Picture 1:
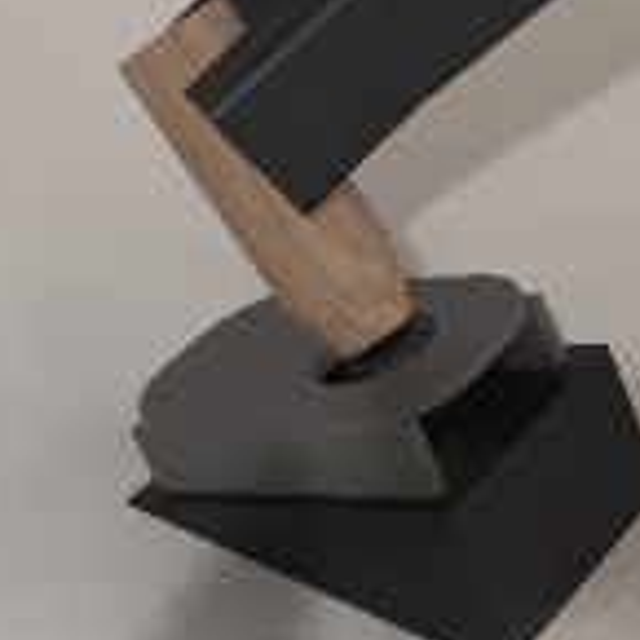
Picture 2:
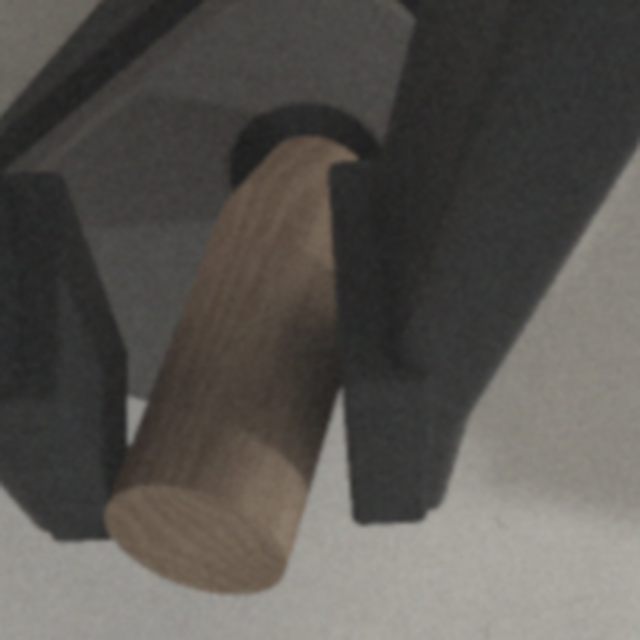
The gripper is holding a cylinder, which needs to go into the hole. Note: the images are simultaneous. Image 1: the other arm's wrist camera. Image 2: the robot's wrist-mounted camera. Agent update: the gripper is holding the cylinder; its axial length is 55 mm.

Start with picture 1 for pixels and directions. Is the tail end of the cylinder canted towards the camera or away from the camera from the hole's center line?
Away

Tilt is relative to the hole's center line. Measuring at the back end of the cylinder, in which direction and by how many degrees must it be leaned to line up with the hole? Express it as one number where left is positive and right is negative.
-10°

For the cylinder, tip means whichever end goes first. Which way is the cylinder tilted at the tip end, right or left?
Right

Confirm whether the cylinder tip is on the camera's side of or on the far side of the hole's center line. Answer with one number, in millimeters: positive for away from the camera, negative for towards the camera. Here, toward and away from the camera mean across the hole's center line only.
-1.3

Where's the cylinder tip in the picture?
(378, 334)

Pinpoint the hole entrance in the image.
(373, 347)

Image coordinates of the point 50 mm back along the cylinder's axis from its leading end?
(188, 56)

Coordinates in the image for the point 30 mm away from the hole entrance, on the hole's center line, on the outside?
(295, 174)

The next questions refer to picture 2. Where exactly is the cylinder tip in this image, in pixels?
(319, 182)

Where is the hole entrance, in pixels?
(308, 181)

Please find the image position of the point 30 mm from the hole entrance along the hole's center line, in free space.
(315, 337)

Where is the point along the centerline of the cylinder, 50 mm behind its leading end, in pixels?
(208, 507)

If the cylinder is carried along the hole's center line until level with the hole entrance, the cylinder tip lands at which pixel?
(319, 171)

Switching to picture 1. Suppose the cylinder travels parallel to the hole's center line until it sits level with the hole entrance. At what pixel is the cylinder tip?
(383, 346)
